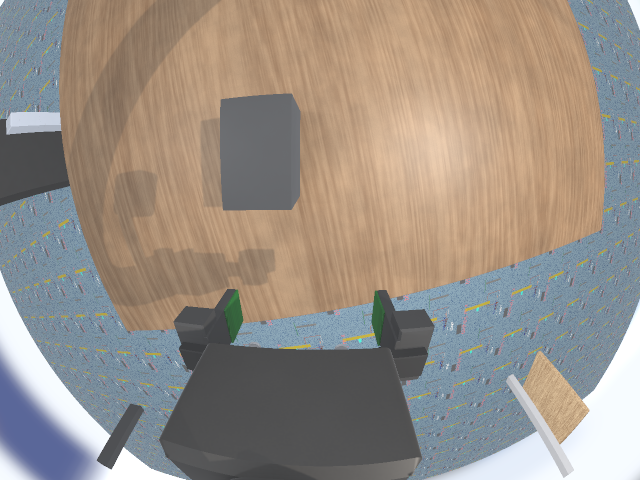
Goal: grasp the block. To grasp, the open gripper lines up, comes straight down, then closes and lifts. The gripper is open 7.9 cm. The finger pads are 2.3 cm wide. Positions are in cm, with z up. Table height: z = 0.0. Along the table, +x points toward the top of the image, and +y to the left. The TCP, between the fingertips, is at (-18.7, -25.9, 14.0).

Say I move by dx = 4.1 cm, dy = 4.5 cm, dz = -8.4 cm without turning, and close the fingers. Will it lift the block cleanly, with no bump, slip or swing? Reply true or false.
true

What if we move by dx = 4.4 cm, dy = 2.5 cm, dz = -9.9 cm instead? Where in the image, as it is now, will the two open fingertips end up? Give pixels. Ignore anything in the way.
(242, 203) and (327, 202)

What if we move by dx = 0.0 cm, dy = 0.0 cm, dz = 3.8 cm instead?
(220, 345) and (386, 349)
